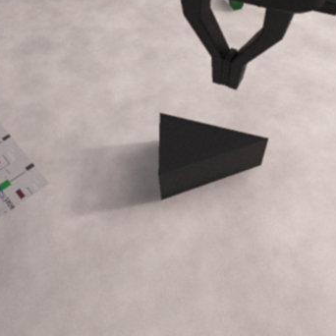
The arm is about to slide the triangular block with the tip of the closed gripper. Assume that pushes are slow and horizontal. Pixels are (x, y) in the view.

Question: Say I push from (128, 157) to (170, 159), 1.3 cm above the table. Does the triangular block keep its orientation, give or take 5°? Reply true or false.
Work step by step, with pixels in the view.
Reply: In the view, it goes mostly right.
The center of mass is at (195, 154). Projected to the push's height, it's at (195, 159).
The push's line passes through the center of mass.
Pushing right, through the center of mass, slides it with almost no turn.
Answer: true
